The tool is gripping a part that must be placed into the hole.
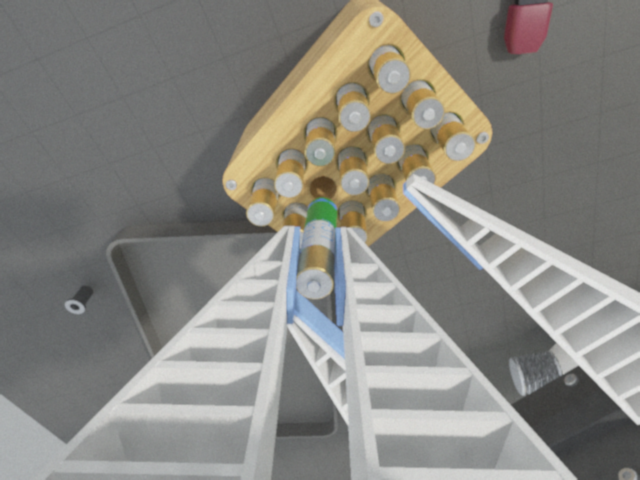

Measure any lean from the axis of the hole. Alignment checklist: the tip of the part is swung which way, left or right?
right
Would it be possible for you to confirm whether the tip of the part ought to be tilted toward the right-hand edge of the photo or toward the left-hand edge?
It ought to be tilted toward the left-hand edge.
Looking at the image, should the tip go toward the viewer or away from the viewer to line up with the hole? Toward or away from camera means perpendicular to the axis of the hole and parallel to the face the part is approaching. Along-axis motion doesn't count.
Away
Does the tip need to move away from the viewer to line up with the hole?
Yes
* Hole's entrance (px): (323, 189)
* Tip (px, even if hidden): (322, 210)
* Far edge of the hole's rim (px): (323, 201)
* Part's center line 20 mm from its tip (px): (319, 238)
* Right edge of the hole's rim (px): (337, 189)
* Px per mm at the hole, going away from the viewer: 2.1
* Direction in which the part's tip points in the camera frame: [0.06, -0.51, 0.86]
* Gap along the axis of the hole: 26.0 mm
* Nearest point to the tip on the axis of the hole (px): (322, 222)
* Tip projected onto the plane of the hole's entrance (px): (322, 178)
